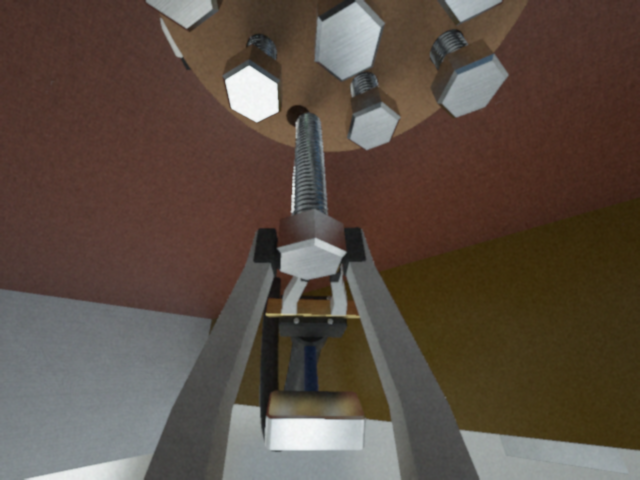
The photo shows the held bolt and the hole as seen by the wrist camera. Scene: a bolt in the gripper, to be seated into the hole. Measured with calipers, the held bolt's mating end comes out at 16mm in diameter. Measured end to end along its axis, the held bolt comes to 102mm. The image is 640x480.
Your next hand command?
Swing the bolt's rear end 8° to the far side, pivoting on its tip. Shift the bolt 6.9 mm left and 5.2 mm to the far side. Then slide it straight in.
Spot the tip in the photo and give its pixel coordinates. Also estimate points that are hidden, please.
[308, 124]
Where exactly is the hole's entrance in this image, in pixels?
[298, 116]
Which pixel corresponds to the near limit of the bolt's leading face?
[309, 112]
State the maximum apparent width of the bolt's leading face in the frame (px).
23 px
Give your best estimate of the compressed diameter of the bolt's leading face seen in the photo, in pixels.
22 px
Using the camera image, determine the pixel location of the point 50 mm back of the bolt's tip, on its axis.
[309, 174]
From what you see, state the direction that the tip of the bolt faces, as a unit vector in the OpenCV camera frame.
[-0.02, -0.80, 0.60]
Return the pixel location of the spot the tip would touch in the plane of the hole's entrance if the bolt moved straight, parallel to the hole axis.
[308, 109]
